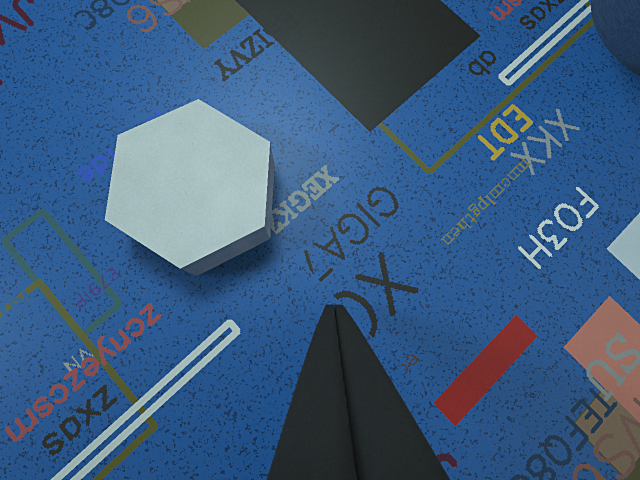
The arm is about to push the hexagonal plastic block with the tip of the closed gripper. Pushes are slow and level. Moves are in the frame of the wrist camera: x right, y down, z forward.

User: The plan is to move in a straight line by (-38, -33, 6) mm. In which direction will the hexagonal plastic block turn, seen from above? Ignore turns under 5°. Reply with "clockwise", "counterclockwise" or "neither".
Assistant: neither
